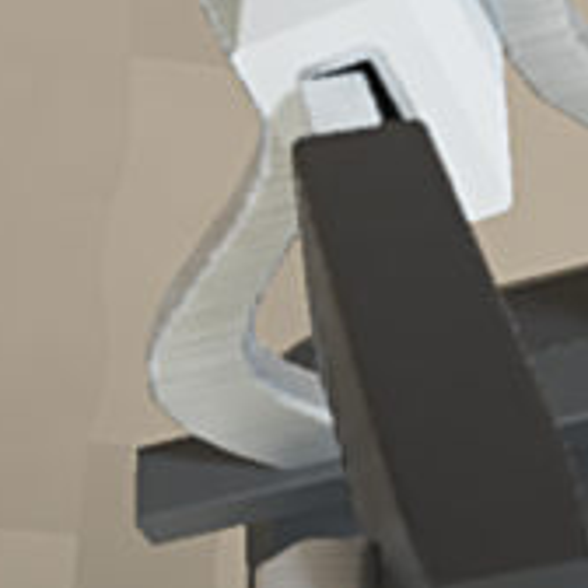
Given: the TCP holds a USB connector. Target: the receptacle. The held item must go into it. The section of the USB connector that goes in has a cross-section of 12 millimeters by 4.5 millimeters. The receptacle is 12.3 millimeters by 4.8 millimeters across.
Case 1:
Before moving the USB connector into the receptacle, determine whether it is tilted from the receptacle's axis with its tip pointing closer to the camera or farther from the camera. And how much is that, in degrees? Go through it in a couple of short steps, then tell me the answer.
Tip at [337, 150]
30 mm back along its center line: [425, 410]
If it were straight, that would be at [322, 457]
The difference has a component of 40.7 px closer to the camera
At about 12.16 px/mm, that's 40.7 / 12.16 = 3.3 mm
Its rear end leans asin(3.3 / 30) = 6° that way, so its tip points farther from the camera
=> 6 degrees farther
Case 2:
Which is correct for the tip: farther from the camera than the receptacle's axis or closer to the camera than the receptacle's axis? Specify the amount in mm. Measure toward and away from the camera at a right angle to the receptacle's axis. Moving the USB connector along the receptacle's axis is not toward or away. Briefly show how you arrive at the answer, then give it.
Tip at [337, 150], receptacle at [376, 132]
Gap along the axis ≈ 1.1 mm
Pushed straight in, it lands at [338, 141]
Its miss has a component of 10.3 px farther from the camera
Scale that way ≈ 11.34 px/mm
Offset = 10.3 / 11.34 = 0.9 mm
=> 0.9 mm farther
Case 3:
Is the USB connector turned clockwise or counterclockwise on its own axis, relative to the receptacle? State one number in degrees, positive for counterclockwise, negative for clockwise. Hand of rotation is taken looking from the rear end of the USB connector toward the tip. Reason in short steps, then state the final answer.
Across its tip, its midline runs from [306, 155] to [368, 145]
Matched to the receptacle, that would run from [309, 164] to [365, 135]
So it's rolled about 21° clockwise
=> -21
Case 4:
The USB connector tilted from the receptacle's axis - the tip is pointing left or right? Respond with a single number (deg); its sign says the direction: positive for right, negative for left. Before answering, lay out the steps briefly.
Tip at [337, 150]
30 mm back along its center line: [425, 410]
If it were straight, that would be at [322, 457]
The difference has a component of 100.9 px right
At about 17.27 px/mm, that's 100.9 / 17.27 = 5.8 mm
Its rear end leans asin(5.8 / 30) = 11° that way, so its tip points left
=> -11
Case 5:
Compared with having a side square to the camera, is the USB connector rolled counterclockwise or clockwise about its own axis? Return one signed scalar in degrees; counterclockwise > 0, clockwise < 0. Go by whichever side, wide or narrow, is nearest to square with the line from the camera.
-11
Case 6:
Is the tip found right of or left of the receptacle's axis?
left
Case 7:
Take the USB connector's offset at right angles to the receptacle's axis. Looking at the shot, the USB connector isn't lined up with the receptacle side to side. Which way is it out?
Left
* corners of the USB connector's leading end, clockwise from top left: [298, 80], [362, 71], [374, 215], [314, 225]
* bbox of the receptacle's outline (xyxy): [308, 54, 441, 205]
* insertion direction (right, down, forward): [-0.01, -0.64, 0.77]
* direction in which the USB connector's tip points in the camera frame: [-0.21, -0.55, 0.81]
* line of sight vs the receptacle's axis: 36 degrees
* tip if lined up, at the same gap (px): [376, 141]
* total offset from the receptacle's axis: 2.9 mm
